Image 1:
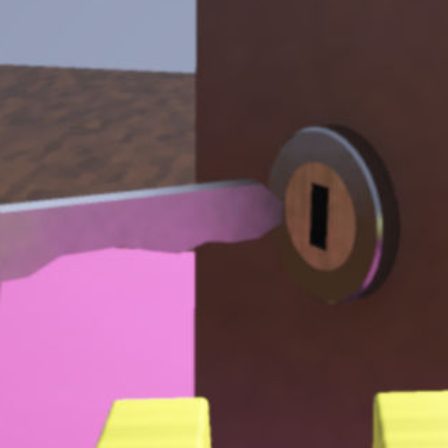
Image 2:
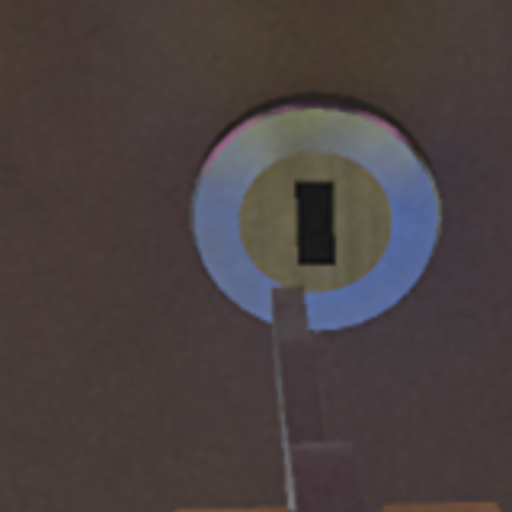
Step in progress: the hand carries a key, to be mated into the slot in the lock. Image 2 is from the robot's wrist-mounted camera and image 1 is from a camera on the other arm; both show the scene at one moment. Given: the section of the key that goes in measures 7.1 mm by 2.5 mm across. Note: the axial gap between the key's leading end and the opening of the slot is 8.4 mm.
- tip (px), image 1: (276, 209)
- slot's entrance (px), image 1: (319, 216)
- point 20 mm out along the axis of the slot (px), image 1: (178, 244)
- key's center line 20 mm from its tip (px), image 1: (114, 229)
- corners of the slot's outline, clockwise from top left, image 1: (311, 181), (329, 187), (326, 251), (309, 244)
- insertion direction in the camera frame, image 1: [0.78, -0.16, 0.61]
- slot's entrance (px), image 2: (315, 223)
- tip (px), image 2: (286, 298)
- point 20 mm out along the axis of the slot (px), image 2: (315, 334)
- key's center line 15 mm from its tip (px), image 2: (298, 396)
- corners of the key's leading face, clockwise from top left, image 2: (269, 287), (301, 285), (302, 308), (271, 310)
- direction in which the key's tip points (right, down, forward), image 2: [-0.10, -0.47, 0.88]
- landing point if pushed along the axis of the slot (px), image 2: (287, 253)
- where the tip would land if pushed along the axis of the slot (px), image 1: (333, 198)
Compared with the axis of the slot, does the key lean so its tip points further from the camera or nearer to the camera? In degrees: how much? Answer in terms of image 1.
nearer, 3°
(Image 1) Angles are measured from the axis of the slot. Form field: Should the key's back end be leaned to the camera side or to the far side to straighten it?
The back end should be leaned 3° to the camera side.
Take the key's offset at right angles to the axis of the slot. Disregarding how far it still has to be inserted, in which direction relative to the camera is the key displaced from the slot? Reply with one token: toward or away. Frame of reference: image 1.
toward
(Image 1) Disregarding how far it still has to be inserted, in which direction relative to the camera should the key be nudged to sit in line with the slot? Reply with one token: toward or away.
away
